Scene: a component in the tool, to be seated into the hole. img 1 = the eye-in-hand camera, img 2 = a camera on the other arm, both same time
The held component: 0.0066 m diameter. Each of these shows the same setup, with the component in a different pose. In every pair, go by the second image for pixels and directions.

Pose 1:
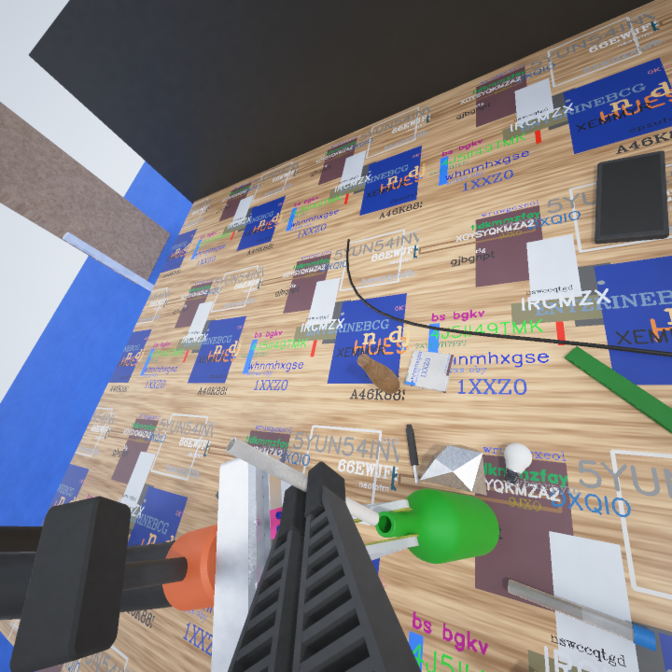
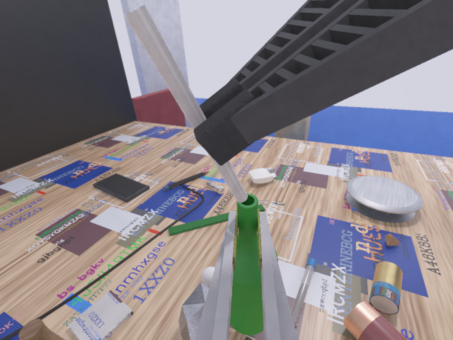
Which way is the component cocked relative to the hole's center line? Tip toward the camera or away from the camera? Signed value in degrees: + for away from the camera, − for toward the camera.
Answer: 7
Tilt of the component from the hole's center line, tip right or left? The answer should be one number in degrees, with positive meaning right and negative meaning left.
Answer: 19
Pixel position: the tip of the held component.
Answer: (241, 197)
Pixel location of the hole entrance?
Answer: (247, 200)
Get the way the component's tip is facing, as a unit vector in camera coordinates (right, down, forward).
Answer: [0.37, 0.67, 0.64]

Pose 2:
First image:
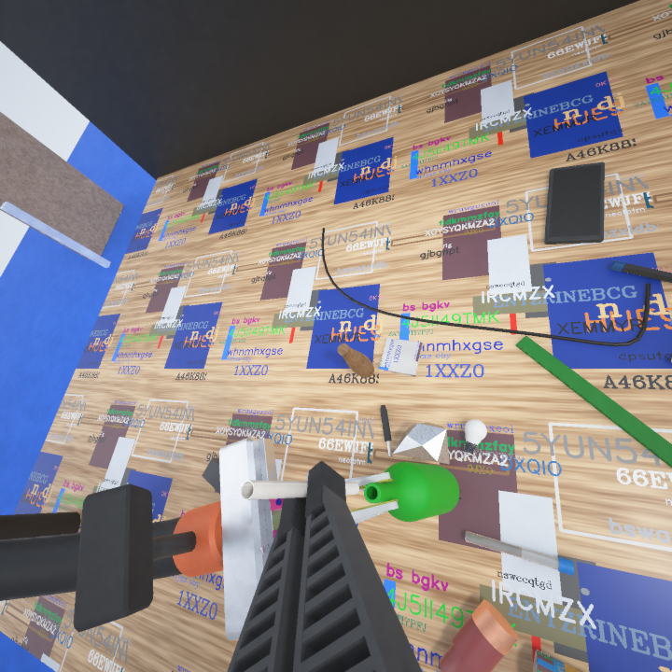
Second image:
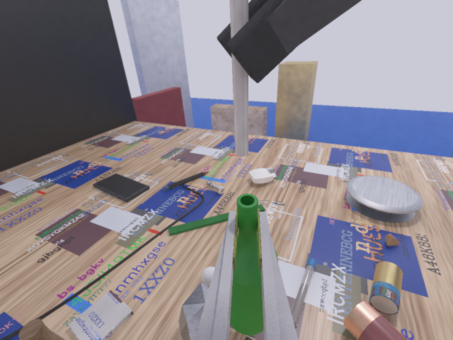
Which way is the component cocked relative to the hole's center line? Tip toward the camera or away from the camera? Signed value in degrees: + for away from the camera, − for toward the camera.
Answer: -4
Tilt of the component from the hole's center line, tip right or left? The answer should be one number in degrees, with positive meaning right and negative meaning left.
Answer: 0
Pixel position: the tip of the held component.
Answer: (241, 153)
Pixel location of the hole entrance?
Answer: (247, 200)
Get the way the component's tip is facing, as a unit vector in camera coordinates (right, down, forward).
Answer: [0.04, 0.83, 0.55]

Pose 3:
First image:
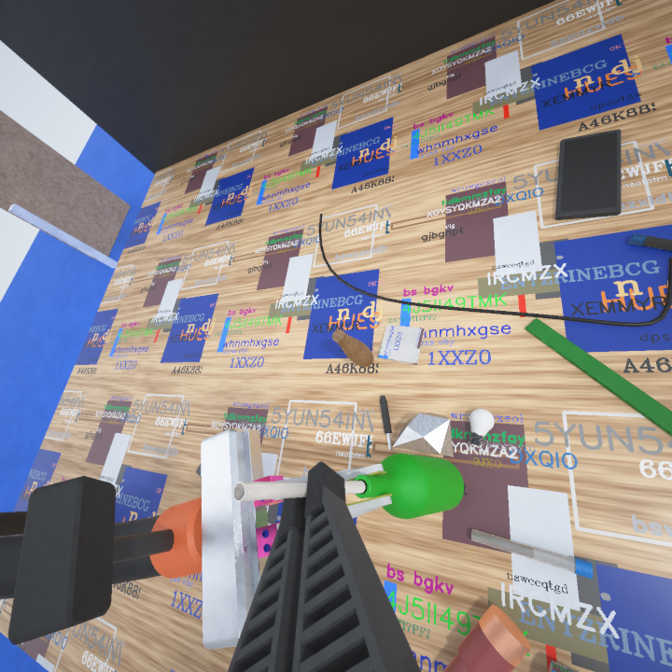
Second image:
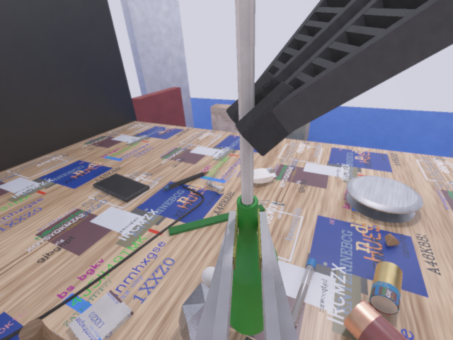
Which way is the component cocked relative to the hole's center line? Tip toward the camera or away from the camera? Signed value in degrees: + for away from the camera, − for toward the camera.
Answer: 0
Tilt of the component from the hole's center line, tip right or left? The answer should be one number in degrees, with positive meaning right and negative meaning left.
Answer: 0
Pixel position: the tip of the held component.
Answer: (247, 200)
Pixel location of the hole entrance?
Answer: (247, 200)
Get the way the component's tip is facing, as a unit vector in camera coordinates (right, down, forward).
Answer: [0.05, 0.80, 0.60]

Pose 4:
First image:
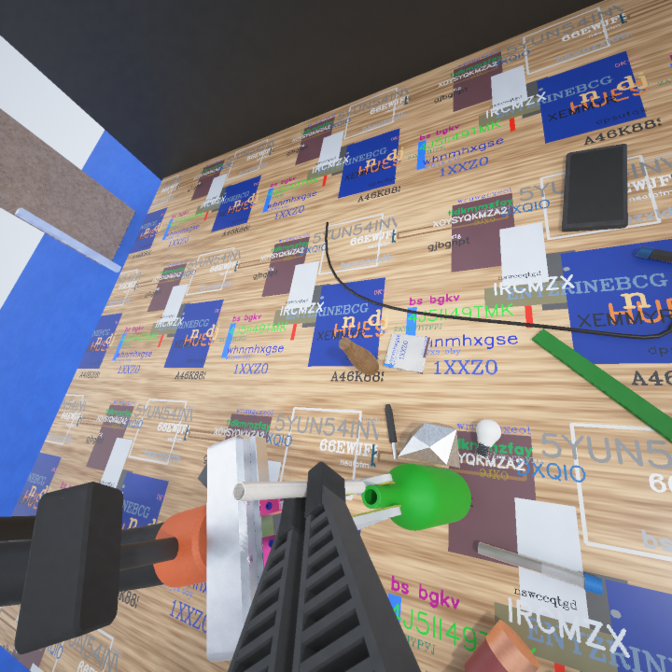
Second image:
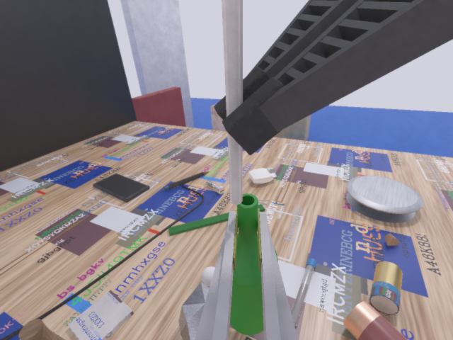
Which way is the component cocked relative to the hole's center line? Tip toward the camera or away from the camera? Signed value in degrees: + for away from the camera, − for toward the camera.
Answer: 1
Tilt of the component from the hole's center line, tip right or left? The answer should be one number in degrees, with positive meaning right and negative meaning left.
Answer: -1
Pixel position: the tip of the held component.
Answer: (236, 200)
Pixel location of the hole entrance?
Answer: (247, 200)
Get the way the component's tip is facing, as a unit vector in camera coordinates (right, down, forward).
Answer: [0.03, 0.79, 0.61]

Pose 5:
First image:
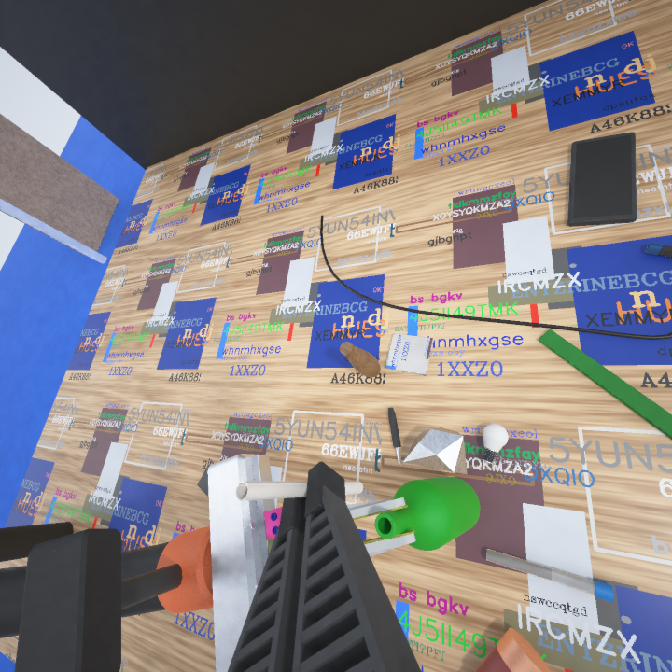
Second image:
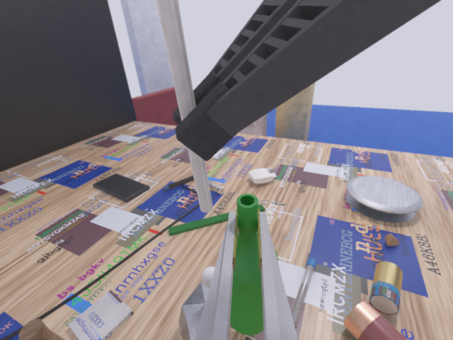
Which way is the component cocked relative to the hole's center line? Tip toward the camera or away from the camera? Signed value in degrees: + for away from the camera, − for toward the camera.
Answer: -2
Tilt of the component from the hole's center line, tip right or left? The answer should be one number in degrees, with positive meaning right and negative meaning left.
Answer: 1
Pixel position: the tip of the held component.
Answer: (206, 208)
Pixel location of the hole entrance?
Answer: (247, 200)
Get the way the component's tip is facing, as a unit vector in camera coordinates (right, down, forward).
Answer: [0.07, 0.81, 0.58]

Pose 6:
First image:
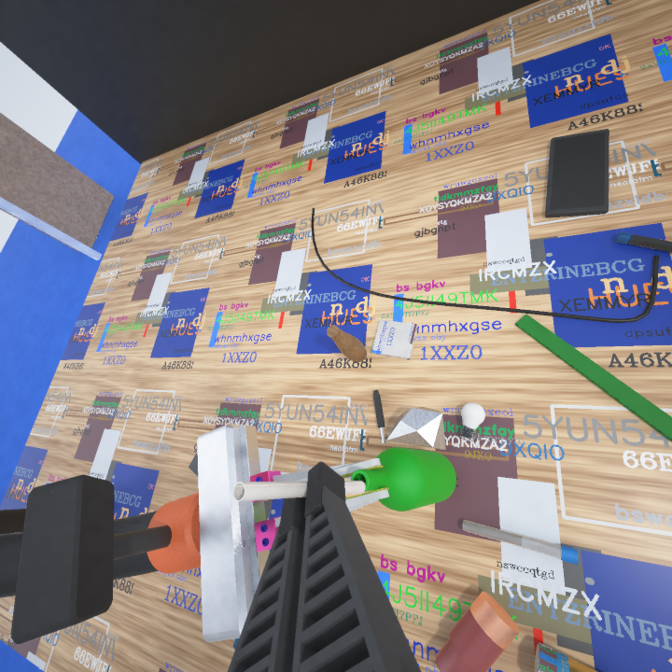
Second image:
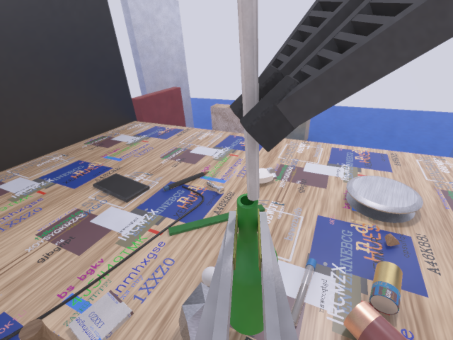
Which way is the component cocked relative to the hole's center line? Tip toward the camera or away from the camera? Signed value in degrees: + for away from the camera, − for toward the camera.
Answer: 1
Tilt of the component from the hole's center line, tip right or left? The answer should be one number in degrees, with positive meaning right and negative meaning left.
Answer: 2
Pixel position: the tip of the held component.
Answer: (253, 196)
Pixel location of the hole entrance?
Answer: (247, 200)
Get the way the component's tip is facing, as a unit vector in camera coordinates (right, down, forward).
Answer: [0.08, 0.78, 0.62]
